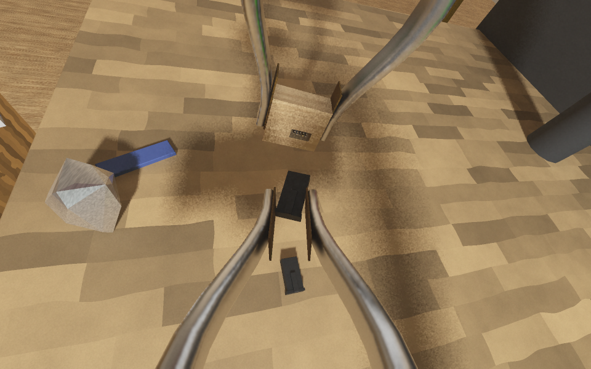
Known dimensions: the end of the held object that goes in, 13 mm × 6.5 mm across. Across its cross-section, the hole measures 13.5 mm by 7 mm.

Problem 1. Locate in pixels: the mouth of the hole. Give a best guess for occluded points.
(300, 135)

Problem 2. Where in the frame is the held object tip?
(299, 175)

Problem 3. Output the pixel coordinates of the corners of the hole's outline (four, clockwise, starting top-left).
(291, 129), (311, 133), (308, 141), (288, 137)

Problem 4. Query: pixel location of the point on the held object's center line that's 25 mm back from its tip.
(288, 214)

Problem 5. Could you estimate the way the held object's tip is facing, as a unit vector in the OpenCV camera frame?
[0.24, -0.85, 0.47]

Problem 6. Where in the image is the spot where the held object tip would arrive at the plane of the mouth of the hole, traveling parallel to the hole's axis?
(298, 139)

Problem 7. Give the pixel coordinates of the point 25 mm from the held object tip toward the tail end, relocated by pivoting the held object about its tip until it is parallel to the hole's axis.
(299, 212)

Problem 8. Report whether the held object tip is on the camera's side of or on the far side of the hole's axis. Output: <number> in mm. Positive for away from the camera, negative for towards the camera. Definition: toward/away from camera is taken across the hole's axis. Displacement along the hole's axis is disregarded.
3.1

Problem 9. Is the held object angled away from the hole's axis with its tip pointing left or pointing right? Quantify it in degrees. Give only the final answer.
right, 14.0 degrees

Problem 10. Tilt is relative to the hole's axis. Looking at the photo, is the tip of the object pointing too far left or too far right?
It's pointing too far right.

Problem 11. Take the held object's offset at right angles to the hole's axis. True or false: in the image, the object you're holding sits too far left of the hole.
True

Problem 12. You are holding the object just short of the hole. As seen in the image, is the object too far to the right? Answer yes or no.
No

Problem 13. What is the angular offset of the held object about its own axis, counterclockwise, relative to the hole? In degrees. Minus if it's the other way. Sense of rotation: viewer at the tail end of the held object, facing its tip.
15.2

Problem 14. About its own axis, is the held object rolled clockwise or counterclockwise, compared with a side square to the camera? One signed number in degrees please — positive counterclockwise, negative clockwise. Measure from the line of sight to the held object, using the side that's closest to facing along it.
7.0

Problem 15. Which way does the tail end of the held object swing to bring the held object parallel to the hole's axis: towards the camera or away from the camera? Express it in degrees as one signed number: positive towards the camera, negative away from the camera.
7.9

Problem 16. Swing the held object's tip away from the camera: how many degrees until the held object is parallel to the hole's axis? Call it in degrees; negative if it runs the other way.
7.9

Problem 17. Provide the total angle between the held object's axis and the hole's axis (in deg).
16.0 degrees
